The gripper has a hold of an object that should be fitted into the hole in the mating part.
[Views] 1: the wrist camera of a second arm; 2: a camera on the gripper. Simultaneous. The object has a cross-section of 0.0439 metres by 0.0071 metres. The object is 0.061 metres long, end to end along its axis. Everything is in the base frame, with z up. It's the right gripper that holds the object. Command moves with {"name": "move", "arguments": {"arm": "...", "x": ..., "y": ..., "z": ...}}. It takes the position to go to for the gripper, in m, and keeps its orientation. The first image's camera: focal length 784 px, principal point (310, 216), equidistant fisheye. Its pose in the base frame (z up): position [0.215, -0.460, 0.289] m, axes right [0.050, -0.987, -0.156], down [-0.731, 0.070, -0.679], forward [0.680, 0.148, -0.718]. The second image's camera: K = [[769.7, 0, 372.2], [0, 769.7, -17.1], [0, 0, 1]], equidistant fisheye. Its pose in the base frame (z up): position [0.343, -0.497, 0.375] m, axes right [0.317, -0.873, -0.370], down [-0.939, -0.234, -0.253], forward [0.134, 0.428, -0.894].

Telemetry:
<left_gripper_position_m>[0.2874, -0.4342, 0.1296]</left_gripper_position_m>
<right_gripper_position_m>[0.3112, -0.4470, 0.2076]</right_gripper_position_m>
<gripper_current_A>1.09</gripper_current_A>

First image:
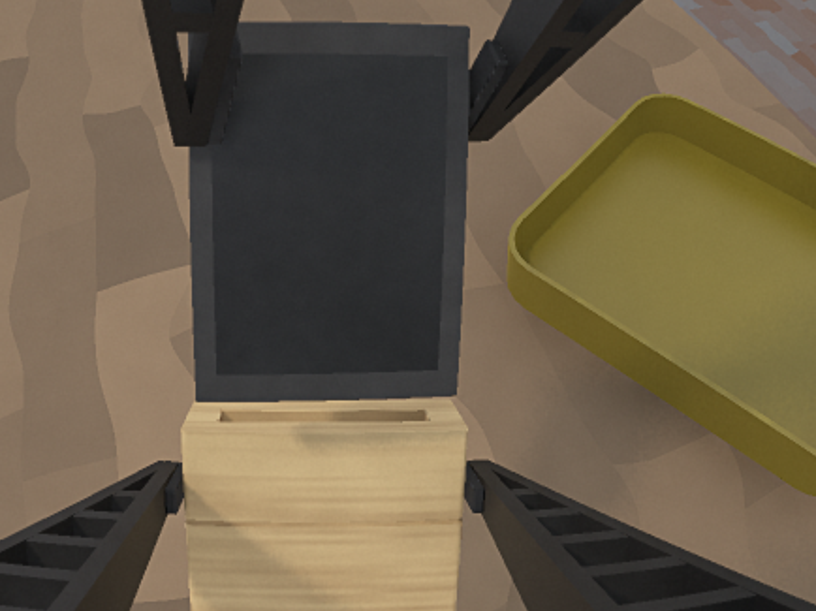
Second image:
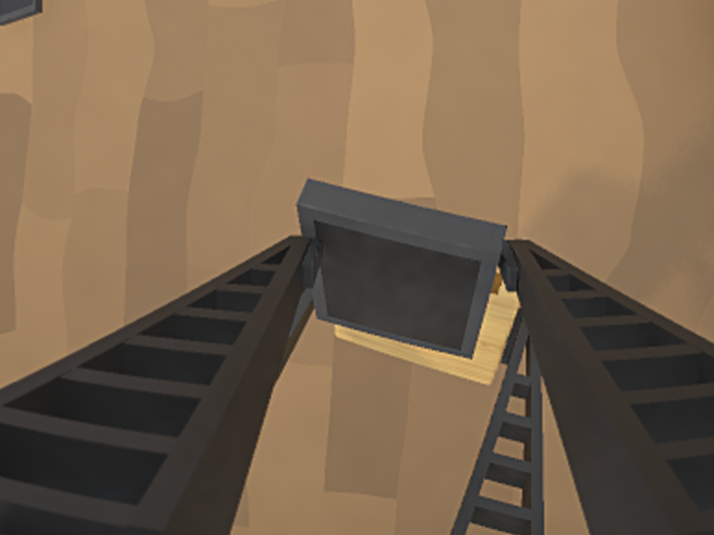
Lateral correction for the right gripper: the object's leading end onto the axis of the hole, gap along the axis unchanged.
{"name": "move", "arguments": {"arm": "right", "x": 0.3360, "y": -0.4423, "z": 0.1845}}
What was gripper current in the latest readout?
1.09 A
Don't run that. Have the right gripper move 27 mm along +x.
{"name": "move", "arguments": {"arm": "right", "x": 0.3382, "y": -0.4470, "z": 0.2076}}
